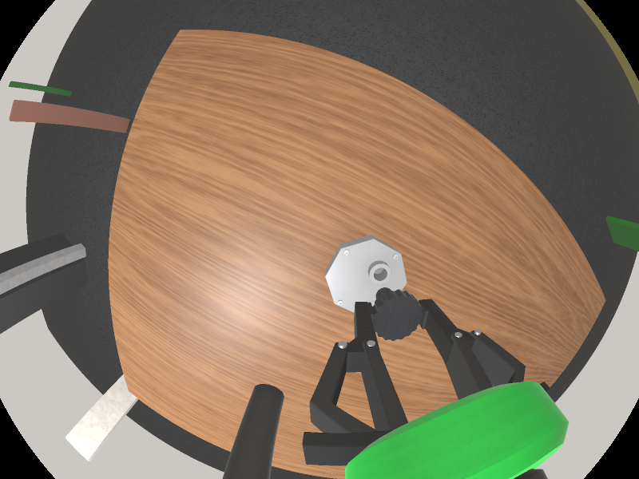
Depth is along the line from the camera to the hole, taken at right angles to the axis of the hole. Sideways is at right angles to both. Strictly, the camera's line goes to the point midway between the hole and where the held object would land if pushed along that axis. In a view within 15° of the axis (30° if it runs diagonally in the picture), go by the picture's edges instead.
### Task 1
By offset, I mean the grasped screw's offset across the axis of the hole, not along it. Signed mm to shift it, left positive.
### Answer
-6.0 mm

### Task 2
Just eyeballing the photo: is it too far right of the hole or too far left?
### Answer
It's too far left.

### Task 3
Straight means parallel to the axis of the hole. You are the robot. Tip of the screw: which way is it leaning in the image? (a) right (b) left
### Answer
b

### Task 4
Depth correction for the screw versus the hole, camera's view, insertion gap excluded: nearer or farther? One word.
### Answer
farther

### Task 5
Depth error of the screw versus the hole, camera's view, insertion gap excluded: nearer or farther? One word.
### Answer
nearer
